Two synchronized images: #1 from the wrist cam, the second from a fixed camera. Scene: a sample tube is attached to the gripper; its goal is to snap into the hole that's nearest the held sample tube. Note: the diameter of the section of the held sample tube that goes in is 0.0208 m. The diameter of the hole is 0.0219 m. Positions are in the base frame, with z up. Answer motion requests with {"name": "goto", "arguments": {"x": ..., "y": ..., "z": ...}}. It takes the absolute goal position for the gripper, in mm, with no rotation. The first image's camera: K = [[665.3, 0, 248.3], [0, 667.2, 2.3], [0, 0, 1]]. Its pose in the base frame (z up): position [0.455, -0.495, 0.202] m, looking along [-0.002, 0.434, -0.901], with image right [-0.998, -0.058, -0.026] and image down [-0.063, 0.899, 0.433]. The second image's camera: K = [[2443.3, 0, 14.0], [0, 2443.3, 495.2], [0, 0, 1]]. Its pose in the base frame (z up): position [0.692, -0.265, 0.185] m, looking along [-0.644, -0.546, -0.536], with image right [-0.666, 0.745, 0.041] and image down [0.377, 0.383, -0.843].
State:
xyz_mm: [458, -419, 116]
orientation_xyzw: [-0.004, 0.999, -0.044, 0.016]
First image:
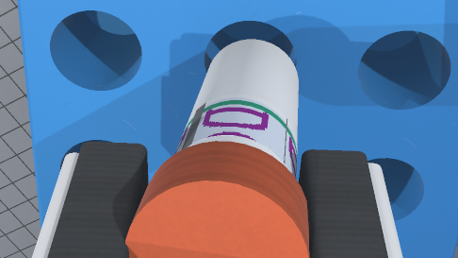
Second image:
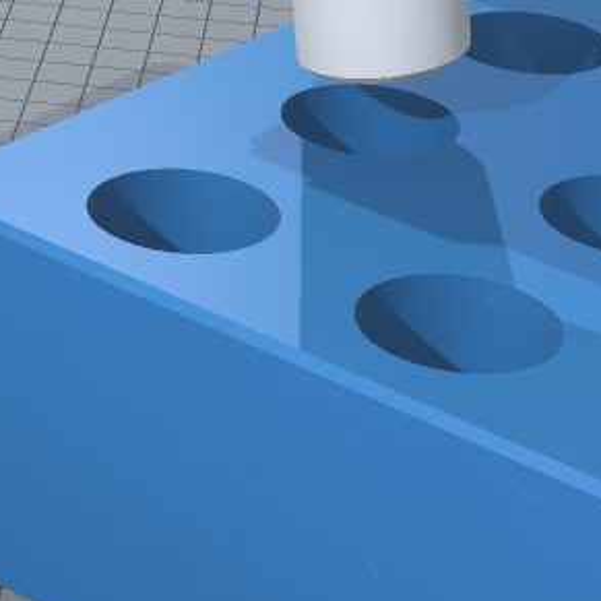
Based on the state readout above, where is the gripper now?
[458, -419, 116]
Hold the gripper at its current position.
{"name": "goto", "arguments": {"x": 458, "y": -419, "z": 116}}
